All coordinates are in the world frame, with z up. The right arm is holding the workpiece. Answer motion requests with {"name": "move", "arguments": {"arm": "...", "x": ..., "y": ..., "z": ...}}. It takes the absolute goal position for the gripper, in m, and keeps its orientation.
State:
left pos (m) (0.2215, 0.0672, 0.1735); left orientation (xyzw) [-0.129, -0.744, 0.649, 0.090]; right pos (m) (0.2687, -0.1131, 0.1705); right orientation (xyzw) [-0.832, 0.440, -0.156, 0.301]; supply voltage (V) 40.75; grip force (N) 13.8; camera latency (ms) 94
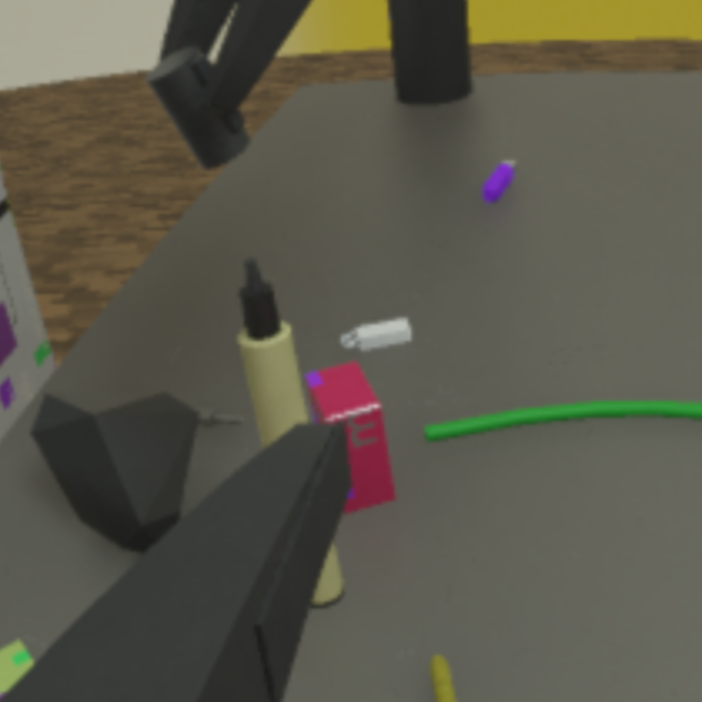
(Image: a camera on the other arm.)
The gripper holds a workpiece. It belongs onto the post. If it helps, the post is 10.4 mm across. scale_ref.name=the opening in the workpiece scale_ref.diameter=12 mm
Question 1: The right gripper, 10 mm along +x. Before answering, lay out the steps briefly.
Now at (0.2687, -0.1131, 0.1705)
Move by (0.0100, 0.0000, 0.0000)
x: 0.2687 + 0.0100 = 0.2787
y: -0.1131 + 0.0000 = -0.1131
z: 0.1705 + 0.0000 = 0.1705
Answer: {"name": "move", "arguments": {"arm": "right", "x": 0.2787, "y": -0.1131, "z": 0.1705}}
